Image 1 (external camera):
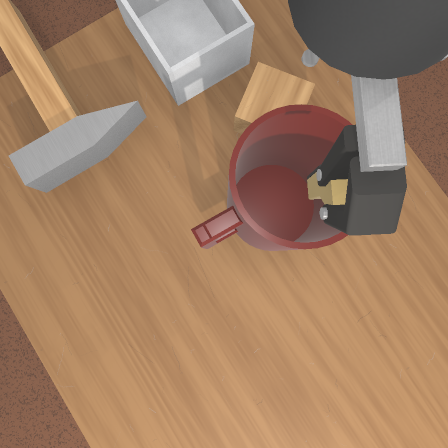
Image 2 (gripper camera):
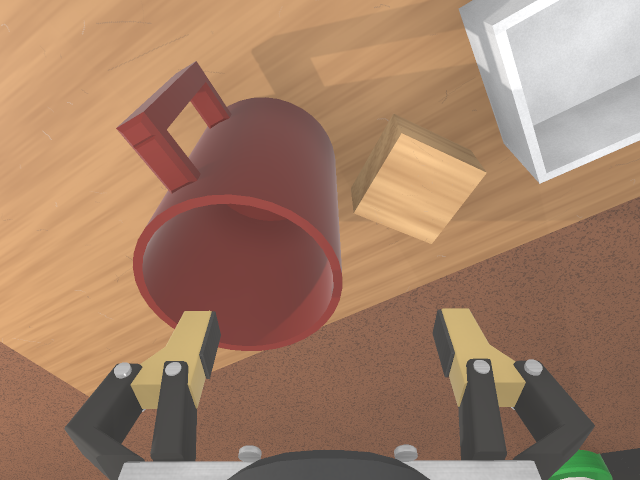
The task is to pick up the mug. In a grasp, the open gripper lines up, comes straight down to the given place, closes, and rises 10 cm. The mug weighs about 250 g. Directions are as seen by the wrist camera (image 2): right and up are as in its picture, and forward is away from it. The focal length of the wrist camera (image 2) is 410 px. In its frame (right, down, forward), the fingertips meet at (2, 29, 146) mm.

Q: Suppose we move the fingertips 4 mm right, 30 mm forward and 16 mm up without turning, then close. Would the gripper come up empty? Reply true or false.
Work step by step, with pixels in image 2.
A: Open fingertips: (243, 272) and (423, 271)
Their height above the table: 86 mm
Way in: clear.
The fingers overlap it by 17 mm from their tips.
Width at the pads: 5 mm
Once gripped, the pads press on it head-on.
Weight: about 250 g
Center of mass: (251, 195), 42 mm horizontally from the middle of where it's gripped
The pads can hold that.
Answer: false

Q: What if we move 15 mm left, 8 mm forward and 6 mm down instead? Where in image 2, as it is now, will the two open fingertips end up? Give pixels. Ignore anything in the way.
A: (184, 333) and (388, 331)

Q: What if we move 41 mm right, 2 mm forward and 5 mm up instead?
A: (333, 307) and (546, 305)
